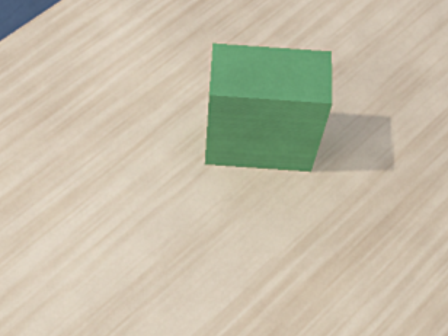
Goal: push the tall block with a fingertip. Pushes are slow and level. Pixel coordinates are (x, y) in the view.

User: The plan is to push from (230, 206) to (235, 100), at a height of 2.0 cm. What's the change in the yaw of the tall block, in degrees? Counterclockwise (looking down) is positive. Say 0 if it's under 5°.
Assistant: -54
